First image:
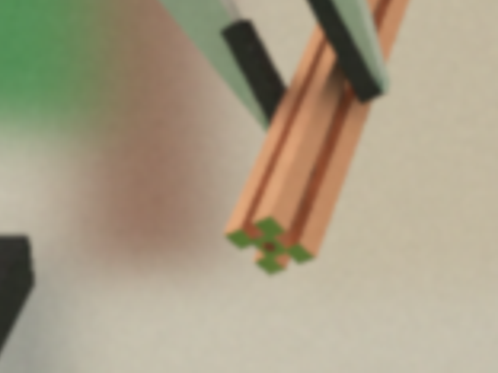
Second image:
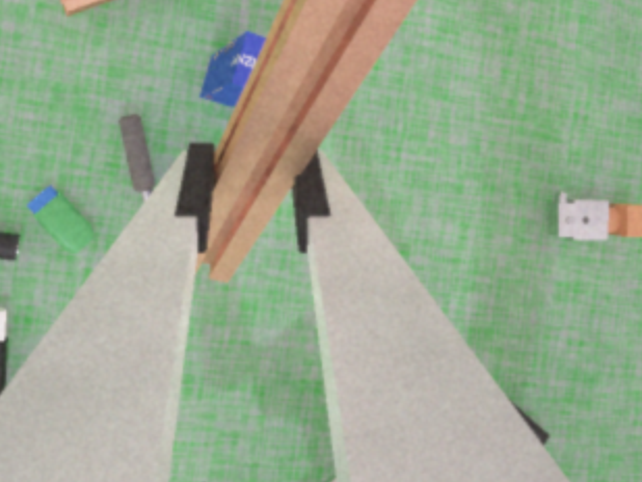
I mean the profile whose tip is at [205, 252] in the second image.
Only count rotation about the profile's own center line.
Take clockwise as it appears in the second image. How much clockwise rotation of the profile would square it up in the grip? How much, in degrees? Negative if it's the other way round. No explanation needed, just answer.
-6

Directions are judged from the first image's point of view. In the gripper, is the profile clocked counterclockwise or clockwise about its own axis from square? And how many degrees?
counterclockwise, 6 degrees

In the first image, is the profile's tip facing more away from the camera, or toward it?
toward
